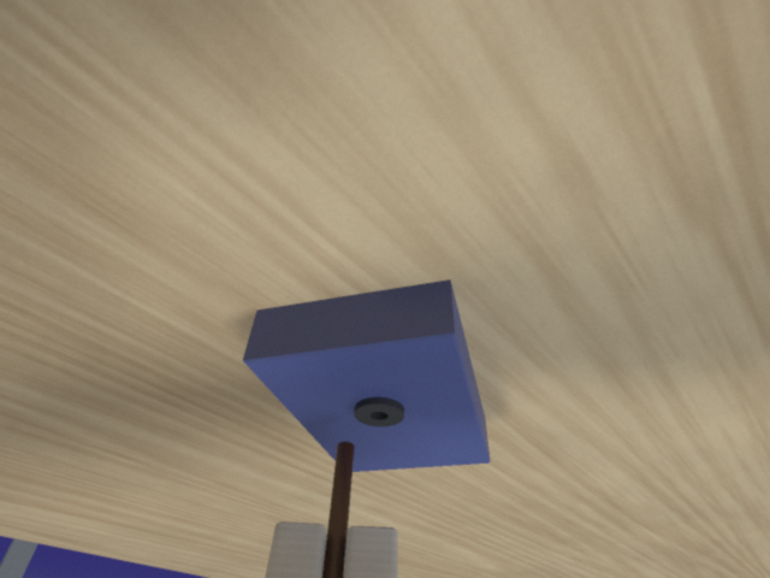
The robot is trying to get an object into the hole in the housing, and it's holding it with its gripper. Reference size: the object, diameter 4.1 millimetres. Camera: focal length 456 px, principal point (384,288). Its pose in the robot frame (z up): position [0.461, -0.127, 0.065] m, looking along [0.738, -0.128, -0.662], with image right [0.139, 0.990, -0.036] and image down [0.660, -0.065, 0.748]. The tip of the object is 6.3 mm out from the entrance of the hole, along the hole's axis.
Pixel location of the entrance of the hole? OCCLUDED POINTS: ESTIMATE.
(379,415)

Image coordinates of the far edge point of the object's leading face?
(345,451)

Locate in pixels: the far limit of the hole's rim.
(378,420)

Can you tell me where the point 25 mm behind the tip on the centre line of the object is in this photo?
(334,564)

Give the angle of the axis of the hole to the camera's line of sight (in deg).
64°

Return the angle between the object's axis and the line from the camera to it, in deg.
59°

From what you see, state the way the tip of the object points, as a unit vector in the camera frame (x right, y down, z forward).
[0.02, -0.64, 0.77]

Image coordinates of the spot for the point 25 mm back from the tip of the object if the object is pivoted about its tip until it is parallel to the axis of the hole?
(334,570)

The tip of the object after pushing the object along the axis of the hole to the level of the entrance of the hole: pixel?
(348,420)

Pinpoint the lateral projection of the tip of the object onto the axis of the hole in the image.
(377,441)

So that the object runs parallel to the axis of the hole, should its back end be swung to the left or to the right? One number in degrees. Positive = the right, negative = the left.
0

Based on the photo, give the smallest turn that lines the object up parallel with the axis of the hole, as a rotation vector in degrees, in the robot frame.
[2, 9, 0]

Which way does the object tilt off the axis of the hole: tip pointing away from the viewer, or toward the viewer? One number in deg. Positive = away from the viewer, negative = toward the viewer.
9

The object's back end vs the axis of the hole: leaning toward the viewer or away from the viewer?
Toward

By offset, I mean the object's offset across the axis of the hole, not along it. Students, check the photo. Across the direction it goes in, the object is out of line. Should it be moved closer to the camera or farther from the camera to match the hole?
Closer

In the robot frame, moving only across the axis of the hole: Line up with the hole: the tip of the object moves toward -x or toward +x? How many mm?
-x, 2 mm

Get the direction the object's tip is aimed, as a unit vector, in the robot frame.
[0.15, -0.03, -0.99]

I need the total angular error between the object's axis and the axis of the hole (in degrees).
9°
